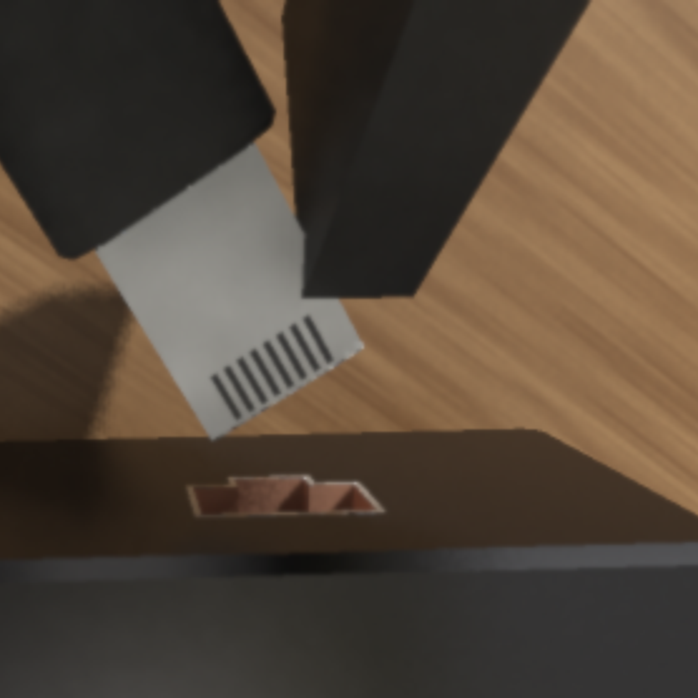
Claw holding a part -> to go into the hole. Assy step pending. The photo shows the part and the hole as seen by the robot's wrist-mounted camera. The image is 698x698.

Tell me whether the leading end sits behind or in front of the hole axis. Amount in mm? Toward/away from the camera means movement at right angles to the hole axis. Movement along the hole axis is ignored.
behind, 1.9 mm

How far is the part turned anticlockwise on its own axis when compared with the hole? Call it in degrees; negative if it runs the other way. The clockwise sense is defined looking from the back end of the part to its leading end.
0

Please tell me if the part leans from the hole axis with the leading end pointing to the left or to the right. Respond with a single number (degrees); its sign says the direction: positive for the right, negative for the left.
30

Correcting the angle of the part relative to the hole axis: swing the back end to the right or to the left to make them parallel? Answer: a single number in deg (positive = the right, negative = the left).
30

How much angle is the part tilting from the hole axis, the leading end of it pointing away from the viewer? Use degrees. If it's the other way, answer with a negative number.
9

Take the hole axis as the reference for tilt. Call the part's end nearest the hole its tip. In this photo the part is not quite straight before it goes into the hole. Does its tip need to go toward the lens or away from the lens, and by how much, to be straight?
Toward the lens, 9°
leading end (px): [279, 386]
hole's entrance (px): [281, 499]
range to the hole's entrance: 7.6 cm
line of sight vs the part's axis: 74 degrees
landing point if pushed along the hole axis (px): [275, 491]
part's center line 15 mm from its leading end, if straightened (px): [287, 152]
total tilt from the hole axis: 32 degrees
